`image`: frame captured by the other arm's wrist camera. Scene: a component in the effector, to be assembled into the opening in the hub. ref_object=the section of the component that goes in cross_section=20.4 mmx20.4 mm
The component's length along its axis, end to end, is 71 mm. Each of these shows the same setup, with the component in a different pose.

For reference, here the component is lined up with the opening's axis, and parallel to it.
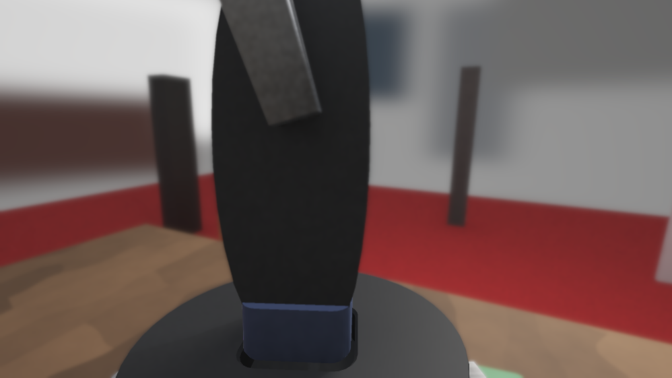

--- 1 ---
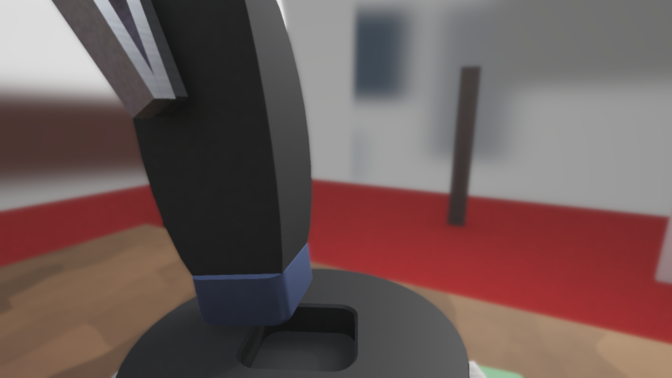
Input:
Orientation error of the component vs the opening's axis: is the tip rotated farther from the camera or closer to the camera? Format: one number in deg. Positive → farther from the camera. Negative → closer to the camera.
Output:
1
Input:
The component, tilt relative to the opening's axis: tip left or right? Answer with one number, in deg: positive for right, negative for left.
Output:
8

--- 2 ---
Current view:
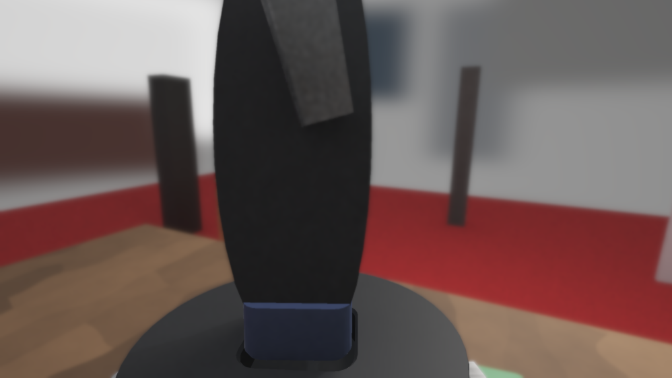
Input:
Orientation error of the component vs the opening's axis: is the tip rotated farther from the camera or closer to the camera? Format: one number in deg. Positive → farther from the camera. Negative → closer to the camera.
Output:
0
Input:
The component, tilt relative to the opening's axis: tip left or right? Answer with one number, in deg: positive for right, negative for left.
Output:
0

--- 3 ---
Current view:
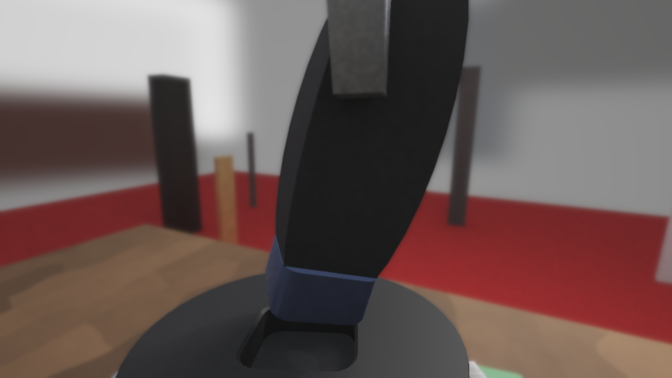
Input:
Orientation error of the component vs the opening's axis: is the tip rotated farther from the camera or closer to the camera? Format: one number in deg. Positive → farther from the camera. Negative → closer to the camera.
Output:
3
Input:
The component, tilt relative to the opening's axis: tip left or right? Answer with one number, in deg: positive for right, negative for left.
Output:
-16

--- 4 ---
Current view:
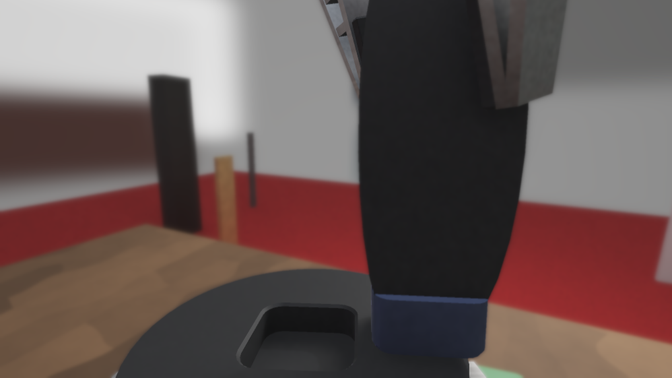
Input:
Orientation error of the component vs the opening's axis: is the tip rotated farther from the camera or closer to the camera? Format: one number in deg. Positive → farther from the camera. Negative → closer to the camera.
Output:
-1
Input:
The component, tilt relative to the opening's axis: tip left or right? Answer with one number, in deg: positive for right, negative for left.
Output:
0

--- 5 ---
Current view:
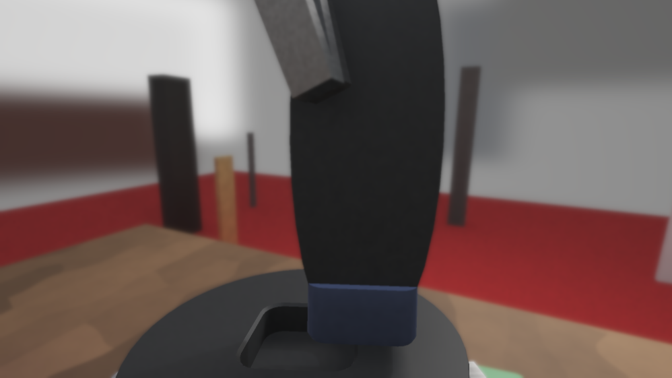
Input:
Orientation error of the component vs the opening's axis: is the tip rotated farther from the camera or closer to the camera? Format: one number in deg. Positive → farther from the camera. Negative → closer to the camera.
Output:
-4
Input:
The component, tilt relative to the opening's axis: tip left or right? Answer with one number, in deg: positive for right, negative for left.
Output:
-1

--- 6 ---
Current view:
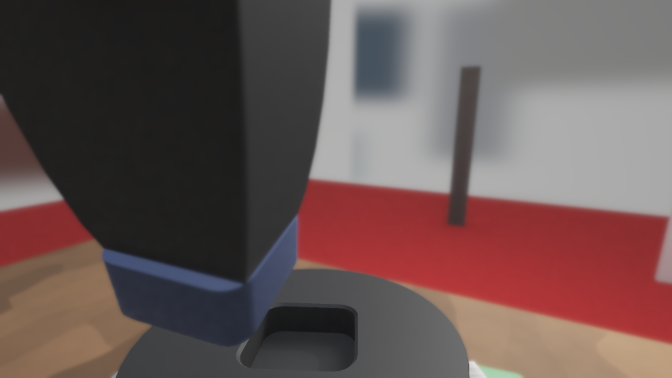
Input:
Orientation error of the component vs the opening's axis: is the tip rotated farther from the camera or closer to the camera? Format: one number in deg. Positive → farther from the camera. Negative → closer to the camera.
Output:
20

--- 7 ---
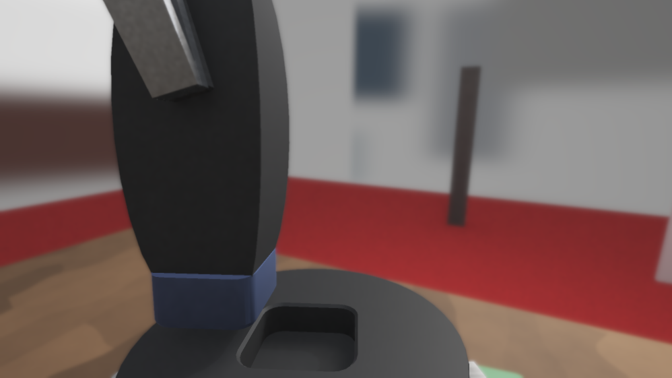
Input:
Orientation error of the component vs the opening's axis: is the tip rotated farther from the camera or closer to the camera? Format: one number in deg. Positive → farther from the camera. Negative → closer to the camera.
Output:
0
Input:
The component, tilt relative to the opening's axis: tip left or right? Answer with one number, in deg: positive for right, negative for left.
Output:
0
